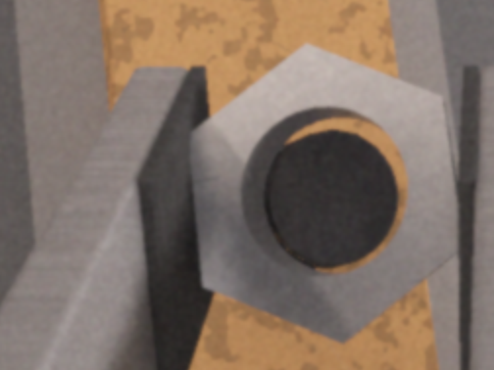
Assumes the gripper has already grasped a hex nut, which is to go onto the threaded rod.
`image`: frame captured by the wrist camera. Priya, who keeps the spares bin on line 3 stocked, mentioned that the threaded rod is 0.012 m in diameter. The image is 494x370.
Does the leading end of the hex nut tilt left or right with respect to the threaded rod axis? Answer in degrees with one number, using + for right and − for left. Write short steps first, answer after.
Leading end at (339, 194)
10 mm back along its center line: (324, 190)
If it were straight, that would be at (368, 187)
The difference has a component of 42.2 px left
At about 13.18 px/mm, that's 42.2 / 13.18 = 3.2 mm
Its tail end leans asin(3.2 / 10) = 19° that way, so its leading end points right
So: 19
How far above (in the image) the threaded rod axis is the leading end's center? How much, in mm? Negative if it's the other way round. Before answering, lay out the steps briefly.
Leading end at (339, 194), threaded rod at (334, 197)
Gap along the axis ≈ 5.4 mm
Pushed straight on, it lands at (326, 198)
Its miss has a component of 0.7 px down in the image
Scale that way ≈ 11.93 px/mm
Offset = 0.7 / 11.93 = 0.1 mm
So: -0.1
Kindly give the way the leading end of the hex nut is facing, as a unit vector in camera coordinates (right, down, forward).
[0.00, 0.22, 0.97]
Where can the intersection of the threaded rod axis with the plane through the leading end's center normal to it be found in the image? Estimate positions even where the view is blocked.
(348, 194)
